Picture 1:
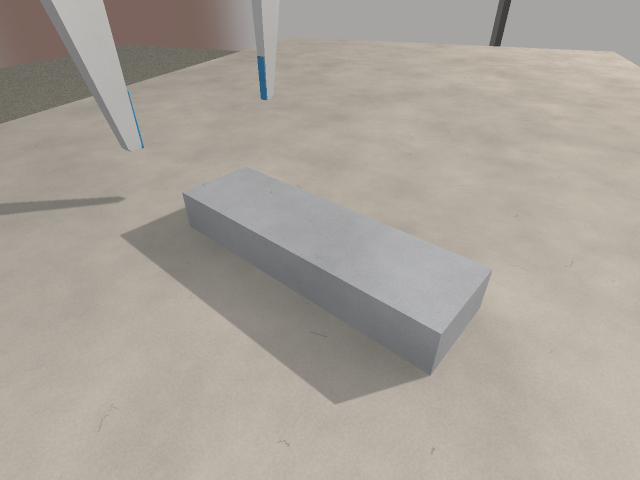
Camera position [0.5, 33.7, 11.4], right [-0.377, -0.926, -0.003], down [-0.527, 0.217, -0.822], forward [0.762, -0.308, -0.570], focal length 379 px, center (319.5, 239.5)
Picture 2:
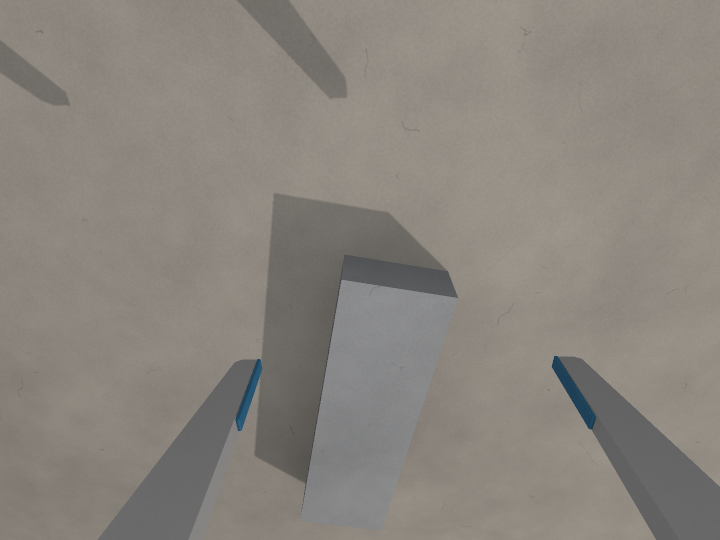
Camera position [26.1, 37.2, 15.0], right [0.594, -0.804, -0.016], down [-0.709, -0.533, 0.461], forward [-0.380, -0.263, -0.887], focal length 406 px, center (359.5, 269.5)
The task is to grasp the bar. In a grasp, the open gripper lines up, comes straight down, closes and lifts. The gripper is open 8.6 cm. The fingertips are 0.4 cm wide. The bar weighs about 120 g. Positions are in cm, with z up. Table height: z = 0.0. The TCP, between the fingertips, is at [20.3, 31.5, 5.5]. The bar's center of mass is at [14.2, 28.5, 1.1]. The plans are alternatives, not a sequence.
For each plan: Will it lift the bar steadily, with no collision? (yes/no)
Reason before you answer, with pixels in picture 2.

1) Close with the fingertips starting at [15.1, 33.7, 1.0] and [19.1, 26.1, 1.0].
Open fingertips: [280, 344] and [474, 370]
Their height above the table: 1.0 cm
Way in: clear.
The fingers overlap it by 1.1 cm from their tips.
Width at the pads: 4.2 cm
Once gripped, the pads press on it head-on.
Weight: about 120 g
Center of mass: [365, 411], 3.2 cm horizontally from the middle of where it's gripped
The pads can hold that.
Answer: yes

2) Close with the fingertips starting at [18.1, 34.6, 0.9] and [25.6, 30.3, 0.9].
Open fingertips: [301, 283] and [515, 201]
Their height above the table: 0.9 cm
Way in: clear.
The fingers overlap it by 1.2 cm from their tips.
They only catch its edge, so the first finger pushes it aside.
Answer: no
